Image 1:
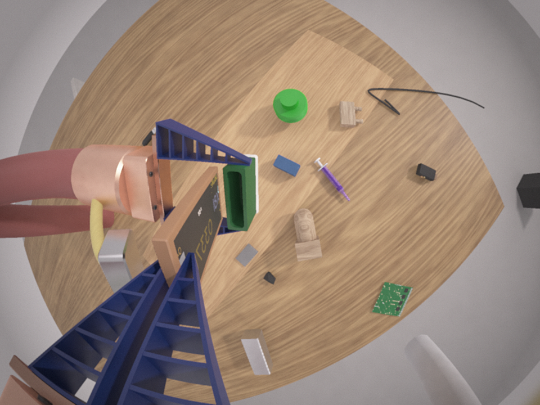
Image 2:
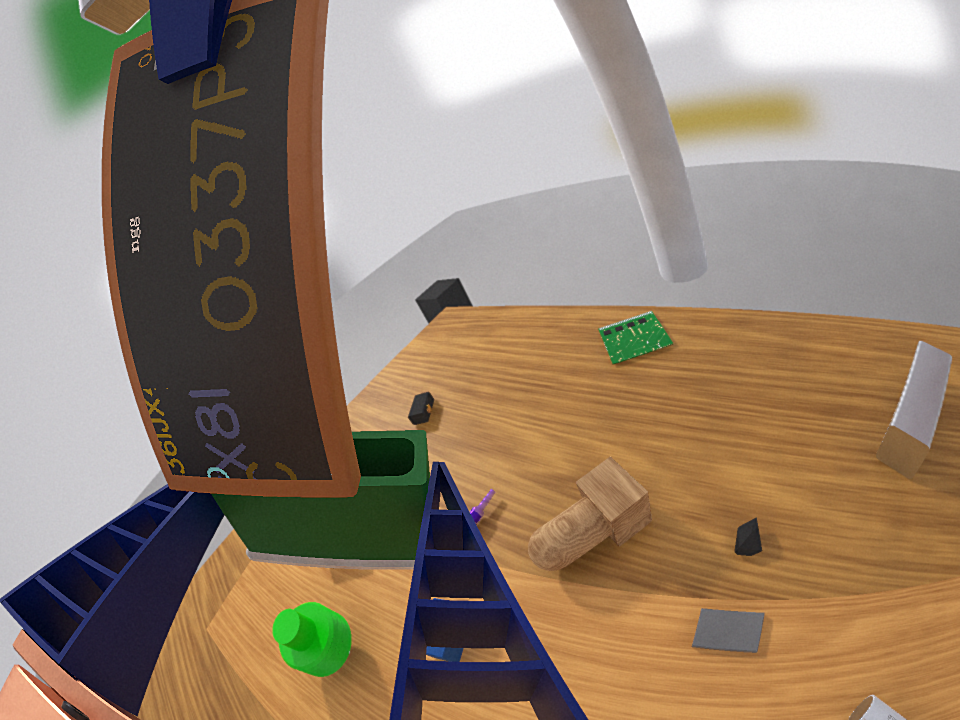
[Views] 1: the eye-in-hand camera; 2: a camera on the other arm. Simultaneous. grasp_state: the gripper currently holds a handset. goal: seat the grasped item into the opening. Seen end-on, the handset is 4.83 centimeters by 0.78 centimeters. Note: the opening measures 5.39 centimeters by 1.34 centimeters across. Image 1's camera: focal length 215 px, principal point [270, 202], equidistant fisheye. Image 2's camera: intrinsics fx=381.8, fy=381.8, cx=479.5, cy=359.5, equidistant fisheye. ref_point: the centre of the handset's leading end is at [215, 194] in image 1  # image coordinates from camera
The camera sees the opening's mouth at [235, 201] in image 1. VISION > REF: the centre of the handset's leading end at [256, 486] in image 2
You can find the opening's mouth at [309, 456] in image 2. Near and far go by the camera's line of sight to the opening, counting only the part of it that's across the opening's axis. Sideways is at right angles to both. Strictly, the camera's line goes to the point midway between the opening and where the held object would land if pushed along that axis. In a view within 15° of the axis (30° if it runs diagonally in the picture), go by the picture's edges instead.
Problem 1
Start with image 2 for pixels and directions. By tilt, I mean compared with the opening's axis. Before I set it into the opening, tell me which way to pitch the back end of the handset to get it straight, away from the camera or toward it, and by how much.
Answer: Toward the camera by 10°
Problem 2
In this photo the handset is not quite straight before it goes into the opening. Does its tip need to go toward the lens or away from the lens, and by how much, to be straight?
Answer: Away from the lens, 10°
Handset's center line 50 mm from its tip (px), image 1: [199, 225]
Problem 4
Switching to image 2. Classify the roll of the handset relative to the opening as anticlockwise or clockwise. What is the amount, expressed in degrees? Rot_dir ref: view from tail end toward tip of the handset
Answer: 0°
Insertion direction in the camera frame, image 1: [0.18, -0.45, 0.87]
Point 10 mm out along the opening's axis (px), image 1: [231, 206]
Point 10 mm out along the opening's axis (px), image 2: [299, 425]
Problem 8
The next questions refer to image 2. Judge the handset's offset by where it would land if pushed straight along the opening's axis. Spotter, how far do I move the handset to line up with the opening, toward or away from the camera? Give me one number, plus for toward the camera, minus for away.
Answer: -8.7 mm
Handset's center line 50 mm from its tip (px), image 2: [201, 251]
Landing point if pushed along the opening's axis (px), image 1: [218, 191]
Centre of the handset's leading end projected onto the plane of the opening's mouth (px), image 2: [264, 501]
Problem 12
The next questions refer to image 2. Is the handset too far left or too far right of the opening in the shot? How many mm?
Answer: Left, 14.9 mm
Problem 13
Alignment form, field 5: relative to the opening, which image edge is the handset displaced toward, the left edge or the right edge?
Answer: Left edge
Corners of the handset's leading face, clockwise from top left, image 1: [209, 167], [217, 166], [222, 218], [215, 218]
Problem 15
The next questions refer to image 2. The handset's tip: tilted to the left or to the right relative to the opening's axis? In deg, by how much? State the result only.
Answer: Left, 5°
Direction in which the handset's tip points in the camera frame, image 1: [-0.02, -0.43, 0.90]
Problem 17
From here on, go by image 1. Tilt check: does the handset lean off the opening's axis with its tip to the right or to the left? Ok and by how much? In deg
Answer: Left, 8°
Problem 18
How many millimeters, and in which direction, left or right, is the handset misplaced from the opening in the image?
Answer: 16.9 mm, left
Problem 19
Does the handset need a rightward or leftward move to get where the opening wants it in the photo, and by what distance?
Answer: Rightward, 16.9 mm
